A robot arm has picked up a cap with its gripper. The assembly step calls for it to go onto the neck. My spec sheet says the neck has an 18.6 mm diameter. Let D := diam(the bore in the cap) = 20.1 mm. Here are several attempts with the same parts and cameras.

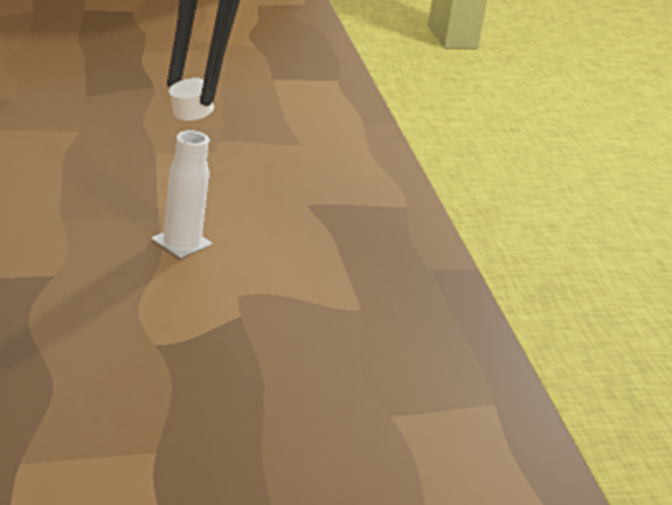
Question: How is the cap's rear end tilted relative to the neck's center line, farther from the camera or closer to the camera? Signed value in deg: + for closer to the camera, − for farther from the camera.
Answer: 6

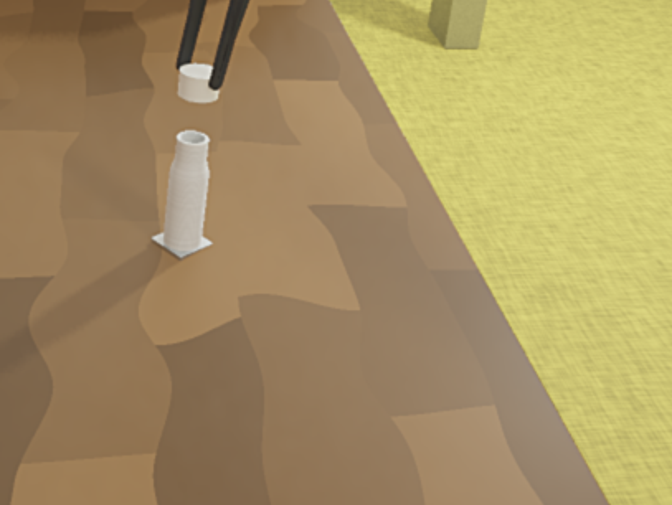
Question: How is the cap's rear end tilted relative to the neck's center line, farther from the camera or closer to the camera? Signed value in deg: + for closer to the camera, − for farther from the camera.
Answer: 0

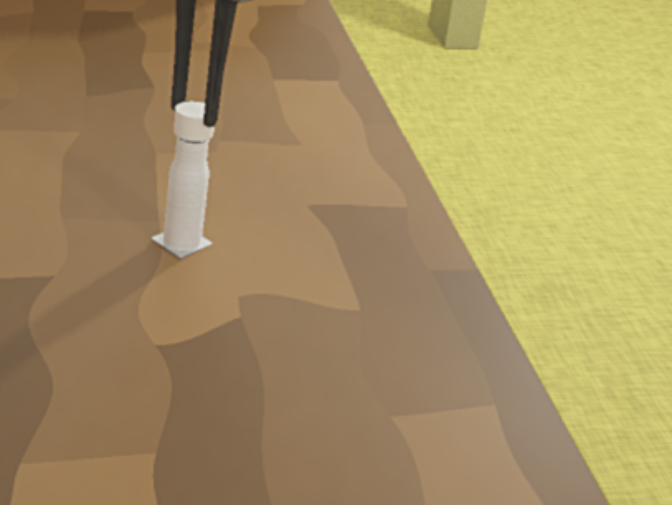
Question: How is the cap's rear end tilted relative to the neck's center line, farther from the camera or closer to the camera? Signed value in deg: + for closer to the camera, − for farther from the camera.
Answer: 0
